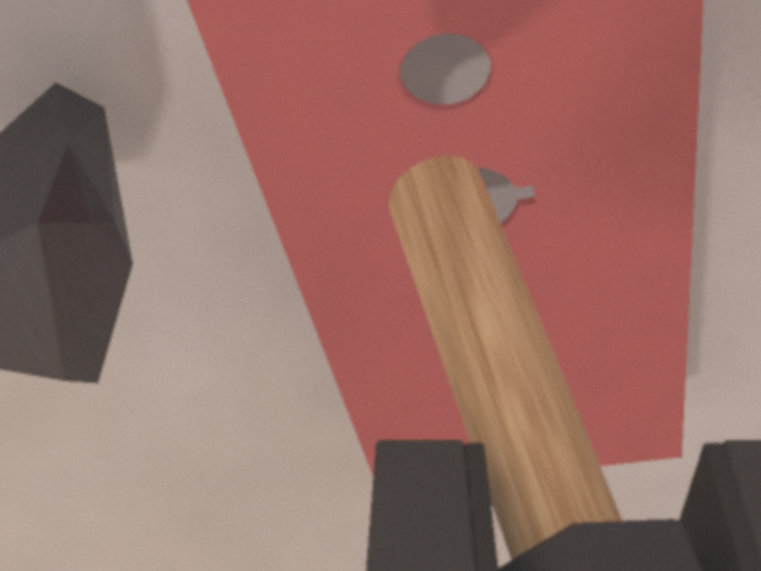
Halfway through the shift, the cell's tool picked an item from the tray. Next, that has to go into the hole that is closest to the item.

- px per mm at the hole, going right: 7.8
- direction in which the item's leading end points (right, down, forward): [-0.22, -0.84, 0.49]
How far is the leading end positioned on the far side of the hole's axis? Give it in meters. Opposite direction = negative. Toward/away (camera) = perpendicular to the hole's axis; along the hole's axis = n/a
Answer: -0.0003
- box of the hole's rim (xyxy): [400, 35, 491, 112]
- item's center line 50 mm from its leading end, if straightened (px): [450, 562]
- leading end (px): [435, 194]
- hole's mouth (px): [445, 75]
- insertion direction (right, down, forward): [0.01, -0.87, 0.50]
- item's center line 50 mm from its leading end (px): [569, 549]
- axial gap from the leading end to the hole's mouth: 0.0216 m
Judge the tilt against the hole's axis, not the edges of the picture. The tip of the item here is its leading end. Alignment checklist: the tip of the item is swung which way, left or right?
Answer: left
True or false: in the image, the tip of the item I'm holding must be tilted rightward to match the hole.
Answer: True
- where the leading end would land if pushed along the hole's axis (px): [430, 74]
